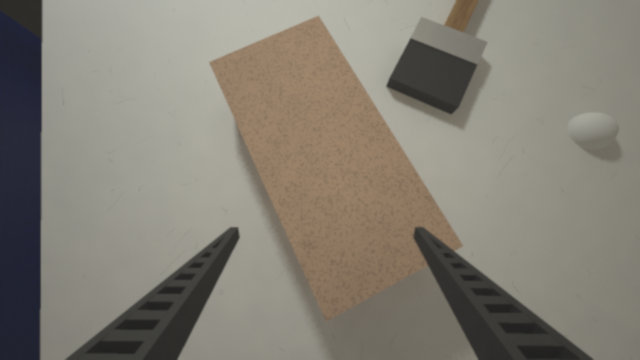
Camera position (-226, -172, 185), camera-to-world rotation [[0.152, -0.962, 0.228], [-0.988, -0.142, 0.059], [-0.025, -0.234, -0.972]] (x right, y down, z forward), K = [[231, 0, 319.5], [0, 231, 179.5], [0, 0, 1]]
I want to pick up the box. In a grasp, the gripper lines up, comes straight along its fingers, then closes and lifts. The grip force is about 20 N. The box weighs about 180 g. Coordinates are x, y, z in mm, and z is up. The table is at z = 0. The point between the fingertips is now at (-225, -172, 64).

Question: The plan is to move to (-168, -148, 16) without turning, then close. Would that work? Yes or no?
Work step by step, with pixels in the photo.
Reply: Open fingertips: (249, 155) and (364, 154)
Their height above the table: 16 mm
Way in: a finger hits the box at (372, 173).
Answer: No

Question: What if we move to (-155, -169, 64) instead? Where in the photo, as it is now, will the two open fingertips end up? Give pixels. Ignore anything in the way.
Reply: (262, 110) and (416, 108)
